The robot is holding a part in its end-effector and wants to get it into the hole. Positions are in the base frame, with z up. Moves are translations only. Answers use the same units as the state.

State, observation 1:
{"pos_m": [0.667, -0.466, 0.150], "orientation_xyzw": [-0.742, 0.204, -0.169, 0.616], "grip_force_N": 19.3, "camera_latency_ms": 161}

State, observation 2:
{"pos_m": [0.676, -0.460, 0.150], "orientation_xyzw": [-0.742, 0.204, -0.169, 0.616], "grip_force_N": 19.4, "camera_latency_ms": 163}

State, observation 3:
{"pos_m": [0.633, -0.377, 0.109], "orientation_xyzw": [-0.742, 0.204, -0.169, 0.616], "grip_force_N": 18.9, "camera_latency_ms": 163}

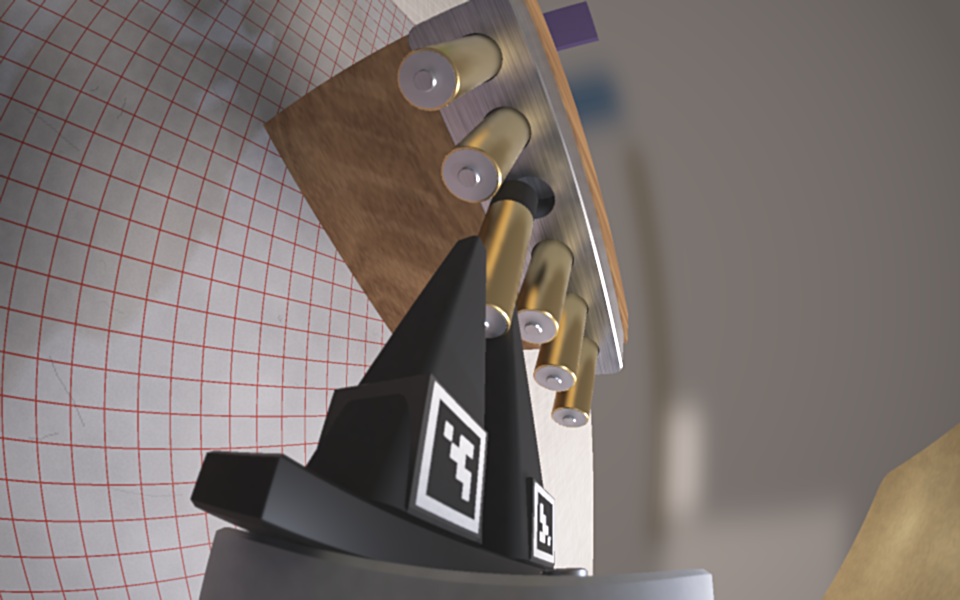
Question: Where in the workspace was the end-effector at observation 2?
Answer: [0.676, -0.460, 0.150]
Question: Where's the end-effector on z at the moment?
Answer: 0.109 m
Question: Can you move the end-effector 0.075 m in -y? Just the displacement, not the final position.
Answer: [0.000, -0.075, 0.000]
